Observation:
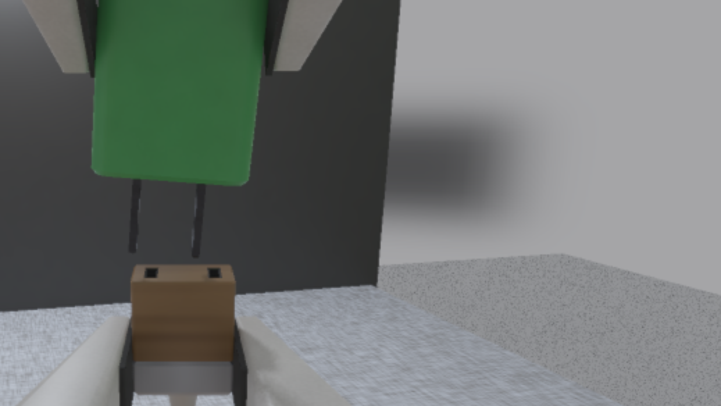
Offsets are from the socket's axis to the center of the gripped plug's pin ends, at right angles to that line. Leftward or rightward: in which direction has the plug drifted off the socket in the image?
Leftward
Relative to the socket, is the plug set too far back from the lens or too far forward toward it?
Too far back from the lens, 2.9 mm.
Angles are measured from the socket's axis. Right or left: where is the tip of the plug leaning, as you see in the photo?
left
